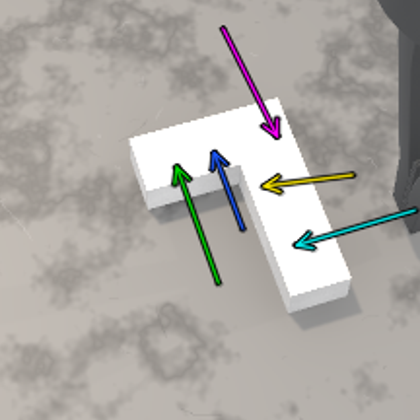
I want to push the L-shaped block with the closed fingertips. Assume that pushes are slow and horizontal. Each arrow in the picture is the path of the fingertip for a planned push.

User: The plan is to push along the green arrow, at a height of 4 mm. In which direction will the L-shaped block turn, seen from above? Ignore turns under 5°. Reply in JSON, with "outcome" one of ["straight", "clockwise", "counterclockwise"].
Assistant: {"outcome": "clockwise"}

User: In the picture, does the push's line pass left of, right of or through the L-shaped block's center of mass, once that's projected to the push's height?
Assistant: Left of it

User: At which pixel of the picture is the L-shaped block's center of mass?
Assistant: (251, 189)

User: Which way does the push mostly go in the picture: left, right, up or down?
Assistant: up

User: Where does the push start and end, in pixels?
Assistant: From (218, 283) to (176, 167)
